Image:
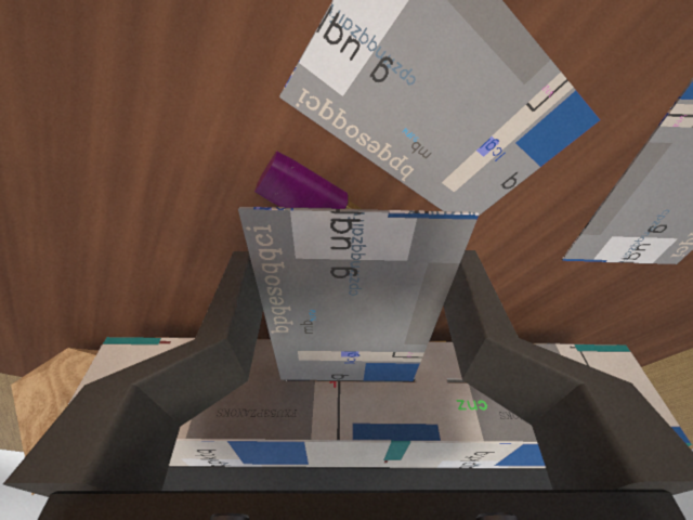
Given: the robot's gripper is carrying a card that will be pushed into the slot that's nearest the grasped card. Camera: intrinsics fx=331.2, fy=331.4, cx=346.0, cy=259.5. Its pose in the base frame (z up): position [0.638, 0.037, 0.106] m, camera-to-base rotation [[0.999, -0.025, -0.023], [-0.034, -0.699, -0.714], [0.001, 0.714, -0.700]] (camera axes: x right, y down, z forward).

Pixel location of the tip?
[347, 379]

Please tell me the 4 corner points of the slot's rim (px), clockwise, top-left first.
[288, 377], [412, 378], [412, 381], [287, 380]

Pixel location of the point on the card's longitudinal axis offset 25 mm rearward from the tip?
[349, 348]

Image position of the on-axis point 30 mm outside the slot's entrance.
[354, 342]

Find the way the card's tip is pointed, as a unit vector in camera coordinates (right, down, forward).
[-0.03, 0.70, 0.71]

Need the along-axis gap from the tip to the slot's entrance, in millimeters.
3.4

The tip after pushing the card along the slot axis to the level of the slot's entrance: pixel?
[347, 383]

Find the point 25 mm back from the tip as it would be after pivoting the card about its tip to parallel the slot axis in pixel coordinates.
[349, 348]

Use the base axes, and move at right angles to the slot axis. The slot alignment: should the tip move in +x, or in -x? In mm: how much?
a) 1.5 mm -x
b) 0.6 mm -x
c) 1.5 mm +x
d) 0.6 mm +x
c

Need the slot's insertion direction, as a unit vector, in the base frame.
[-0.07, -1.00, 0.00]

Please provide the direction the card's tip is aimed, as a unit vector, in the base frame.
[-0.06, -1.00, 0.00]

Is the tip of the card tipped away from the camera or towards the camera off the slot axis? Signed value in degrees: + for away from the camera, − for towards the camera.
0

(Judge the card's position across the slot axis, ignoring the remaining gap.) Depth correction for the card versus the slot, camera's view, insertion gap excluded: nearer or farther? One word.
farther

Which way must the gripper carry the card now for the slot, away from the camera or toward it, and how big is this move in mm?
Away from the camera, 1.7 mm.
